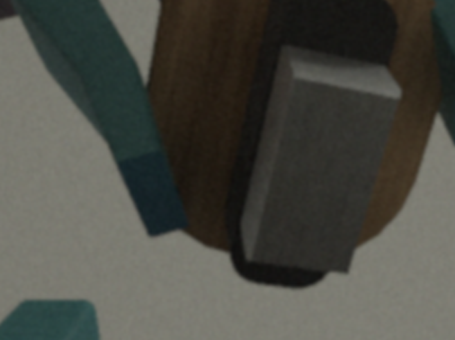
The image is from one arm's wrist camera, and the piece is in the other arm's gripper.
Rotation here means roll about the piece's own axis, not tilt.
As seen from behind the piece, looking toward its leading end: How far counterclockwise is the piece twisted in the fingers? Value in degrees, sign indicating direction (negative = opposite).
26
